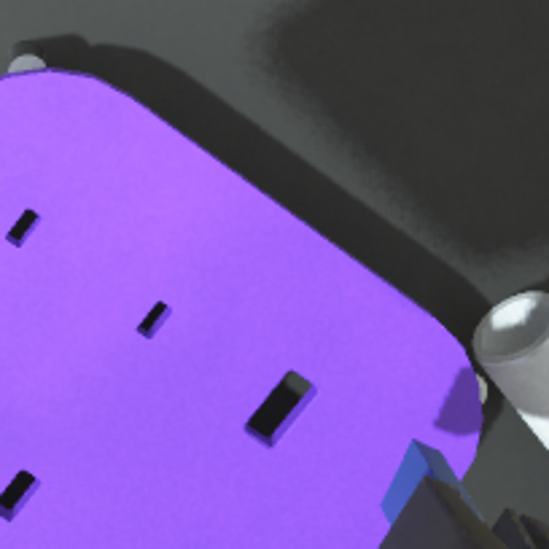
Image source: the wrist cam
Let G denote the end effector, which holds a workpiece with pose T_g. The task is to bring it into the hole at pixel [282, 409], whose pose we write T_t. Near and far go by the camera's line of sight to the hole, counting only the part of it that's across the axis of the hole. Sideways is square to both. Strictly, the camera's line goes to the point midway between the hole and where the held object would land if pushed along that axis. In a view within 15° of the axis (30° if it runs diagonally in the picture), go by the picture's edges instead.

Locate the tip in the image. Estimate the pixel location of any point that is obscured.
[409, 476]

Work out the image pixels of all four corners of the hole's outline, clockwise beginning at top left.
[291, 369], [321, 390], [272, 450], [243, 429]

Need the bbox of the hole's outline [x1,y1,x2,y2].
[243, 369, 321, 450]

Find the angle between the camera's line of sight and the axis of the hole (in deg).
30.9 degrees

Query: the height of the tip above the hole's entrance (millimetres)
16 mm

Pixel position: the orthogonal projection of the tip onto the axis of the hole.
[314, 480]

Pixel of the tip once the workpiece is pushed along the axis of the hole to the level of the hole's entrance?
[367, 407]

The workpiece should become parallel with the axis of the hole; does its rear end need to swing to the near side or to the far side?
Far side

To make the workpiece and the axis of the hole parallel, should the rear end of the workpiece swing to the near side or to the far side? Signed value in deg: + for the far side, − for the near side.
+7.5

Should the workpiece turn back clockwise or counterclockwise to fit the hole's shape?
clockwise

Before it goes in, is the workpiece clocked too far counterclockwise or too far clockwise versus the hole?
counterclockwise

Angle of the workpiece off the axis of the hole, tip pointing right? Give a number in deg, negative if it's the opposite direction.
+1.7
